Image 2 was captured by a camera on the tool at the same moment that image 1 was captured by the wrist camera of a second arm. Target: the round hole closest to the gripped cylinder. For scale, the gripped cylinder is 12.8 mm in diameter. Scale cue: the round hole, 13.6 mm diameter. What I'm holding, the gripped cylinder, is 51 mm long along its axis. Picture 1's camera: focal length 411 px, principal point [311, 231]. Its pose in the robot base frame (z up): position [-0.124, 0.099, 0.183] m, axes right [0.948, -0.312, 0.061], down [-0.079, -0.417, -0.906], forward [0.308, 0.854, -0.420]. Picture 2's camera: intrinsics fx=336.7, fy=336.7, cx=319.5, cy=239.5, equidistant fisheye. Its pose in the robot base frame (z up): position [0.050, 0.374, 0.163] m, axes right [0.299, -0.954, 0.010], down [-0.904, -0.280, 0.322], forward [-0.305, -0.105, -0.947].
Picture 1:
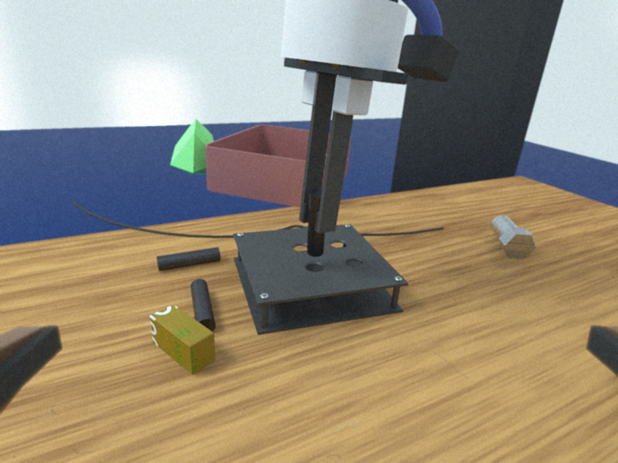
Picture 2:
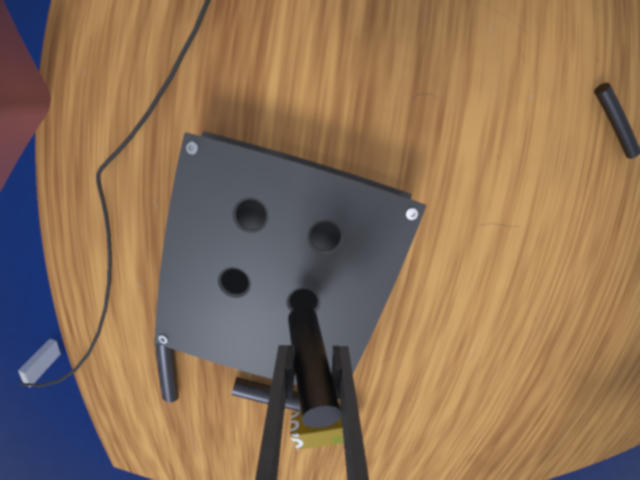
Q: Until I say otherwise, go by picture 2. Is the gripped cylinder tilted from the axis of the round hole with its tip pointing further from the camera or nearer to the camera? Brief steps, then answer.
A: Tip at [302, 318]
50 mm back along its center line: [321, 413]
If it were straight, that would be at [297, 402]
The difference has a component of 12.7 px further from the camera
At about 2.07 px/mm, that's 12.7 / 2.07 = 6.1 mm
Its rear end leans asin(6.1 / 50) = 7° that way, so its tip points nearer to the camera
=> Nearer

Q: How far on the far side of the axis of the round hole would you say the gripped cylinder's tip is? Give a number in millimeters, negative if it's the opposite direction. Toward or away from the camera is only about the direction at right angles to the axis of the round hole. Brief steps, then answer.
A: Picture 2: tip at [302, 318], round hole at [303, 302]
Picture 1: tip at [315, 251], round hole at [314, 266]
Let g be the gap along the axis, d the offset away from picture 2's camera, and s the offset to the right in picture 2
s ≈ 0.0 mm
In picture 2 it looks 6.7 mm out along the axis: 0.49 g + 0.87 d = 6.7
In picture 1 it looks 11.3 mm out along the axis: 0.87 g - 0.27 d - 0.41 s = 11.3
Solving: g = 13.1 mm, d = 0.3 mm
=> 0.3

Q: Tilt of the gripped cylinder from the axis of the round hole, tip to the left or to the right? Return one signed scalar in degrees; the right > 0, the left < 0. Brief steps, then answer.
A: Tip at [302, 318]
50 mm back along its center line: [321, 413]
If it were straight, that would be at [297, 402]
The difference has a component of 25.4 px to the right
At about 3.18 px/mm, that's 25.4 / 3.18 = 8.0 mm
Its rear end leans asin(8.0 / 50) = 9° that way, so its tip points to the left
=> -9
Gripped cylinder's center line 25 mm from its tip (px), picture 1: [316, 224]
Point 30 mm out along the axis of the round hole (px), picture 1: [317, 231]
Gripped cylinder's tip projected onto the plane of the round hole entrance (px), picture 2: [303, 303]
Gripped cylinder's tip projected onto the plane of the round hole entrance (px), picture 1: [314, 266]
